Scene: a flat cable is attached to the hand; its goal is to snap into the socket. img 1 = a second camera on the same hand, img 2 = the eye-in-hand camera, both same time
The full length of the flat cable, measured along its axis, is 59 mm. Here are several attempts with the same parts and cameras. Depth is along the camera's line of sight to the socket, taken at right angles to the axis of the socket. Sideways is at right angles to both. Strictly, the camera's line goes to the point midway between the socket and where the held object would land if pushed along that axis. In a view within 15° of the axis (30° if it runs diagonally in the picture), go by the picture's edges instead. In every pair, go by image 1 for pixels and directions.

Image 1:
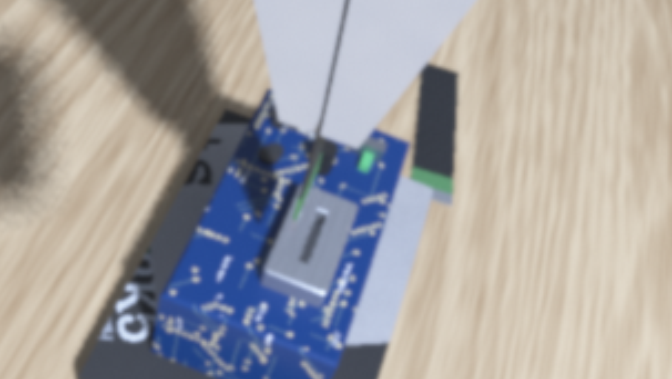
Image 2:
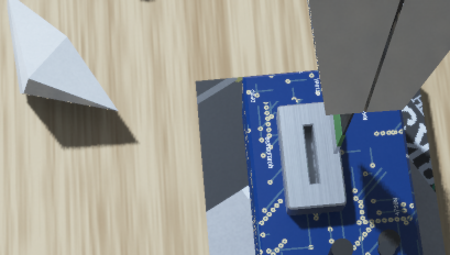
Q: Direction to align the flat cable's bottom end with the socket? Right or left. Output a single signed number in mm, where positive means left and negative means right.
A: -4.0
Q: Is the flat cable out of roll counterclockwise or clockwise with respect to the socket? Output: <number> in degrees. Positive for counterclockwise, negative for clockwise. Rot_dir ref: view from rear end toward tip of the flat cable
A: -1
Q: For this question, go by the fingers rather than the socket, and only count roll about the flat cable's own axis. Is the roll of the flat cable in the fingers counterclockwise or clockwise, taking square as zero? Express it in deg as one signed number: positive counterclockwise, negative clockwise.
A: -1
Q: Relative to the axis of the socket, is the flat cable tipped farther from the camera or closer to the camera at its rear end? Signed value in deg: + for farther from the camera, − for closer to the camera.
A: 0
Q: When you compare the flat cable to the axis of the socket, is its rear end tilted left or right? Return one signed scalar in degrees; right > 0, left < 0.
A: -2
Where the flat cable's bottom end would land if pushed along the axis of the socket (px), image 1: (291, 237)
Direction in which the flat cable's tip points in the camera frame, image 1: [-0.05, 0.54, 0.84]

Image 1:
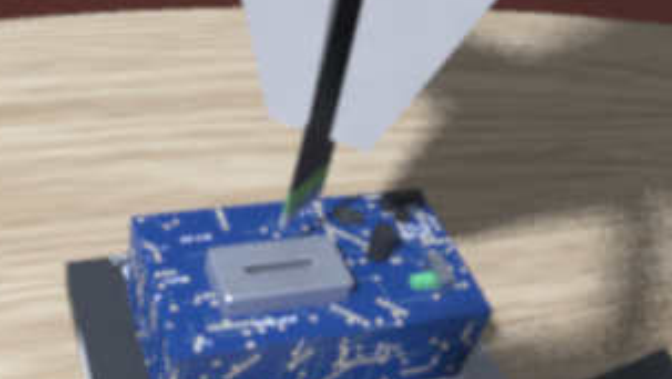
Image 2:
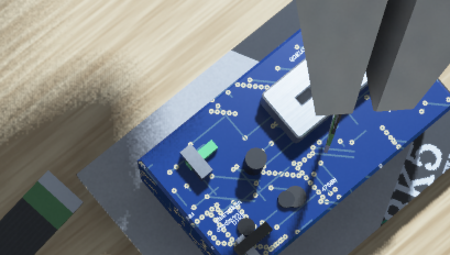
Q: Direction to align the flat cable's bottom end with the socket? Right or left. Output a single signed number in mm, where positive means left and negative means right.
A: 1.1
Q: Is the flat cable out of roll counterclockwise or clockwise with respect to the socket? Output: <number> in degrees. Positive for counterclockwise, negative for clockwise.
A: 34
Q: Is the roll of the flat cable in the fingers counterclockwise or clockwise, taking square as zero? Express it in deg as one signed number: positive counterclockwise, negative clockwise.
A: -20
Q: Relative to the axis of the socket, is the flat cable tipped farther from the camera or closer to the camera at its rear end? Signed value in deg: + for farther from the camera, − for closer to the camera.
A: -9
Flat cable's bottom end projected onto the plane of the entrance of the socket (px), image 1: (296, 226)
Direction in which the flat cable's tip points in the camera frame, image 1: [-0.05, 0.54, 0.84]
